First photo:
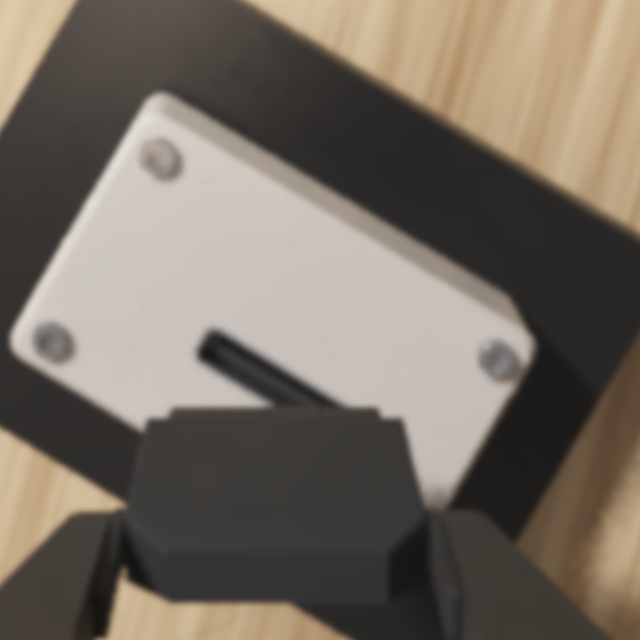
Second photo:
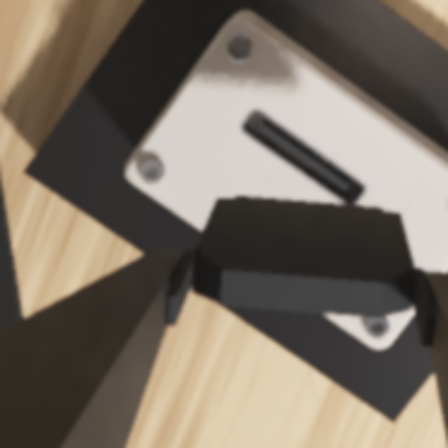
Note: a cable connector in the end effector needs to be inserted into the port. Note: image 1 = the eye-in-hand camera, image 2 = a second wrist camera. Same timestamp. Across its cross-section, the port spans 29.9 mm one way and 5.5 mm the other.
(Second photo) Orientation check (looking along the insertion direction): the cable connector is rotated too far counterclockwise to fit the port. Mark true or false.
True
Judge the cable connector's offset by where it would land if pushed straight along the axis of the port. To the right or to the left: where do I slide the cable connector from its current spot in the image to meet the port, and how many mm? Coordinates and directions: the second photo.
To the left, 1.3 mm
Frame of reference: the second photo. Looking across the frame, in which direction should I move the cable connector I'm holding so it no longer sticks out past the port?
To the left.
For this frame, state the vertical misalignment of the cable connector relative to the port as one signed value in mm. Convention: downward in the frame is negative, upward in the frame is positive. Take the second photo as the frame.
-4.9 mm
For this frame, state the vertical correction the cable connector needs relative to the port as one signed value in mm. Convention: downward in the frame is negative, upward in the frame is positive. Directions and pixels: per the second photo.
+4.9 mm
